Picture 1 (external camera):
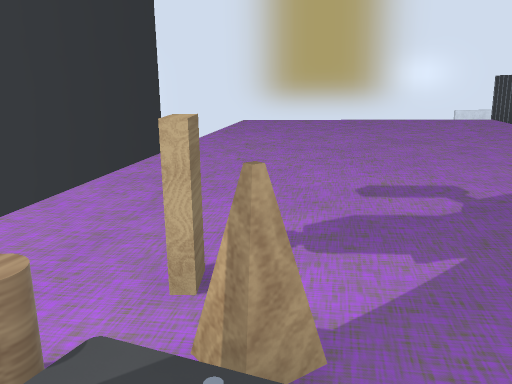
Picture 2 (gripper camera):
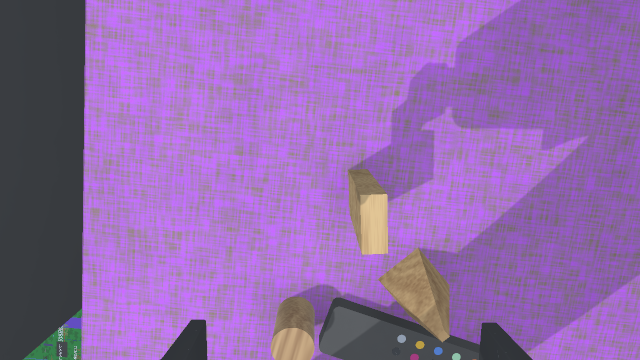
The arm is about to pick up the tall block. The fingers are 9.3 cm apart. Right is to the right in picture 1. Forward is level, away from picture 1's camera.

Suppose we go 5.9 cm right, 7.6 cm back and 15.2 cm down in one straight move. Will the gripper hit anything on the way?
No
